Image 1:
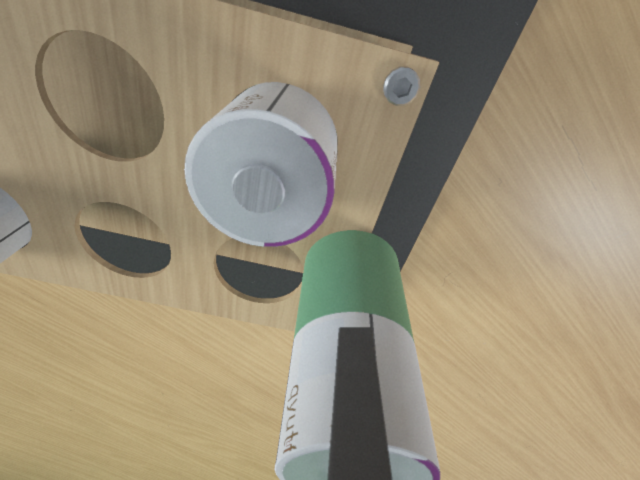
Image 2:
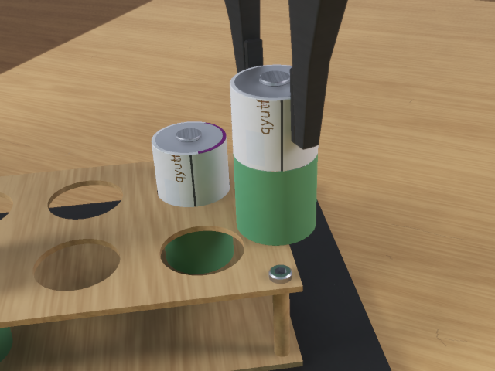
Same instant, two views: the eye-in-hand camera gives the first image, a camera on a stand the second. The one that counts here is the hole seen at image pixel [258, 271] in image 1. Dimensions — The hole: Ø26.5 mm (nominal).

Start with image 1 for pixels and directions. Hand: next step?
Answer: Shift the gripped battery 26 mm left and 7 mm away from the camera. Then slide it straight in.
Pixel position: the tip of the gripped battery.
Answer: (350,266)
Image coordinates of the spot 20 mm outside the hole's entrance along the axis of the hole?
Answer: (241,326)
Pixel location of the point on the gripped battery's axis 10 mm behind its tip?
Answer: (351,293)
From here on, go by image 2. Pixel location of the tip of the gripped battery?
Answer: (276,222)
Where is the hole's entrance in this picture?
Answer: (202,249)
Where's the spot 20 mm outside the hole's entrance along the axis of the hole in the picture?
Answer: (197,194)
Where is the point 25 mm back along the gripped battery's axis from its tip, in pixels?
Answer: (275,156)
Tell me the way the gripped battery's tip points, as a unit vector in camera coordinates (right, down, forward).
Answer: [0.03, 0.85, 0.53]
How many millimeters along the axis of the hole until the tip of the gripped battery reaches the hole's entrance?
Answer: 0 mm
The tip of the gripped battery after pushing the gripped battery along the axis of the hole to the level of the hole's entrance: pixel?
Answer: (276,223)
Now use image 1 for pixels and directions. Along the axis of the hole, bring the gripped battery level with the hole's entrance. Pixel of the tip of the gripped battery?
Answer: (350,265)
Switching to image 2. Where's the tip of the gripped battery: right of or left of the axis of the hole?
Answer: right
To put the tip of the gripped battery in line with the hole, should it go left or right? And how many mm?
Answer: 24 mm left
